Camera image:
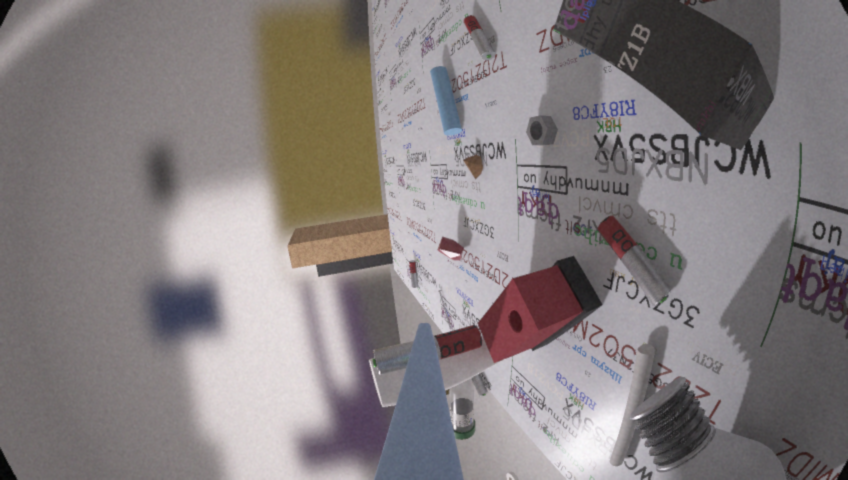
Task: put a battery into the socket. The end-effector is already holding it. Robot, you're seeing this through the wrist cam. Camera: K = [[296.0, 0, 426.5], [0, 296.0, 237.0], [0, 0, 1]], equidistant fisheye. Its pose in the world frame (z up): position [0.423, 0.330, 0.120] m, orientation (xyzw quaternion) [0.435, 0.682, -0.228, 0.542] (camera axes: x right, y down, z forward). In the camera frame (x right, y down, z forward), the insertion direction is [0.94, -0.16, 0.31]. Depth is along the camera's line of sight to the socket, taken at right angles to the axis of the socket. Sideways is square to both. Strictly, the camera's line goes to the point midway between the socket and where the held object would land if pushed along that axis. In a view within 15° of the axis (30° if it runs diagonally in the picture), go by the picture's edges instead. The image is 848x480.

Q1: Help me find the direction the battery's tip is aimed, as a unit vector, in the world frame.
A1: [-0.03, 0.03, -1.00]
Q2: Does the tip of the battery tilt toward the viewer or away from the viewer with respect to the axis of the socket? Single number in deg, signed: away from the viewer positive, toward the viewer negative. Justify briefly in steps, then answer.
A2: If it were straight, the battery would be seen about 67° from end-on
It's seen about 69° from end-on
Its rear end leans 69 - 67 = 2° away from the viewer, so its tip points toward the viewer
=> -2
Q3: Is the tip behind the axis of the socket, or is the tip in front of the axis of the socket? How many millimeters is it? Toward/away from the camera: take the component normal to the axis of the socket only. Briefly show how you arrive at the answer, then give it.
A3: Tip at (477, 335), socket at (515, 321)
Gap along the axis ≈ 26.2 mm
Pushed straight in, it lands at (526, 319)
Its miss has a component of 11.3 px toward the viewer
Scale that way ≈ 1.09 px/mm
Offset = 11.3 / 1.09 = 10.4 mm
=> in front, 10.4 mm
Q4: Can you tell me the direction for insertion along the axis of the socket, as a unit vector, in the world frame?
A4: [0.00, 0.00, -1.00]
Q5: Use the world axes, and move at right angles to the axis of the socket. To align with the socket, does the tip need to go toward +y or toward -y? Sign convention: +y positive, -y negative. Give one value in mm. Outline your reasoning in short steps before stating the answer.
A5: Move toward the bottom of the picture ≈ -0.9 mm, along [0.55, 0.84, 0.00]
Move away from the viewer ≈ 10.4 mm, along [0.84, -0.55, 0.00]
y: -0.9 × 0.84 + 10.4 × -0.55 = -6.5 mm
=> -6.5
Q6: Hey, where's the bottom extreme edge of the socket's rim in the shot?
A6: (518, 332)
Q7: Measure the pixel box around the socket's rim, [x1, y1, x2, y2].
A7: [508, 310, 521, 332]
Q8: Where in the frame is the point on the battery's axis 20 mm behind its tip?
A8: (433, 348)
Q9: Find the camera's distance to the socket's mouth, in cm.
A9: 15.1 cm
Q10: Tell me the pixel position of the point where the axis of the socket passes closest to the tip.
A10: (468, 336)
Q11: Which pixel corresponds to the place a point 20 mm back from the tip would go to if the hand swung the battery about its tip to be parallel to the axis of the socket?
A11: (434, 348)
